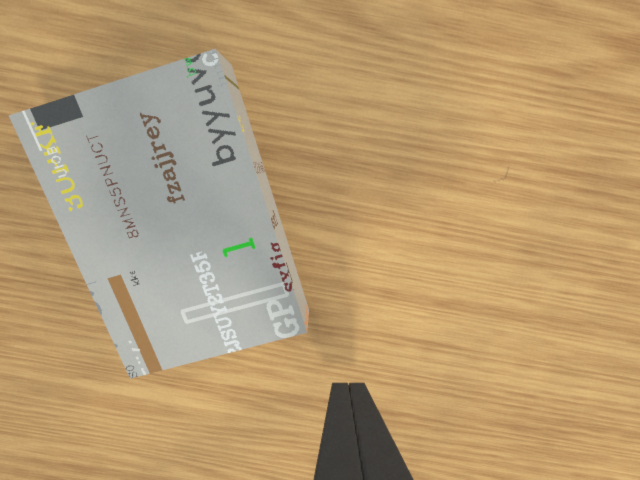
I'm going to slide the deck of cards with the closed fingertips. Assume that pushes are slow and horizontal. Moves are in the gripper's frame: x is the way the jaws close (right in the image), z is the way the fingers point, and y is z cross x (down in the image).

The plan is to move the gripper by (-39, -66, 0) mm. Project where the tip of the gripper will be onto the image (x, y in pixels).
(236, 222)

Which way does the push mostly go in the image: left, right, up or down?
up

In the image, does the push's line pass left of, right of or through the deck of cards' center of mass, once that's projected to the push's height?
Right of it

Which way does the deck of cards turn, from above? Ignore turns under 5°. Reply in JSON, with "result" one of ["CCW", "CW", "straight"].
{"result": "CCW"}
